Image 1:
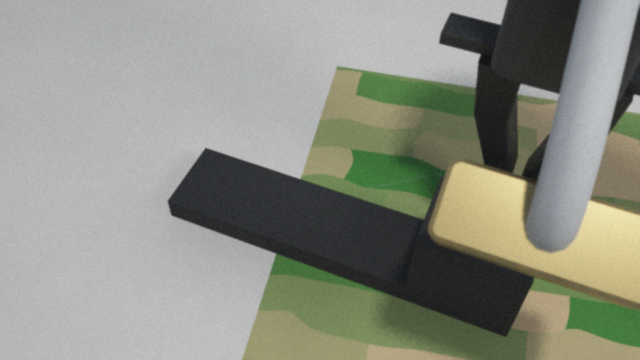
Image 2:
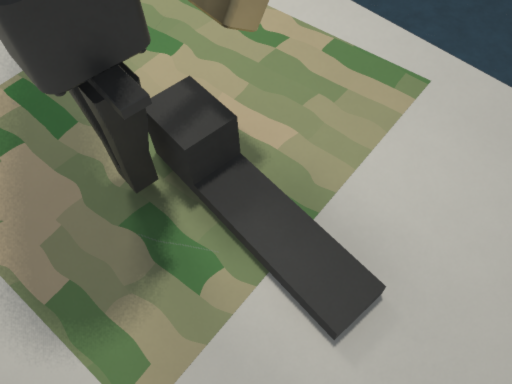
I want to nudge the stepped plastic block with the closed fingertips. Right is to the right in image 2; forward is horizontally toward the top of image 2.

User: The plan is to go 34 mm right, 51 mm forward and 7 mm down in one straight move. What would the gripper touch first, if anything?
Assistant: The stepped plastic block
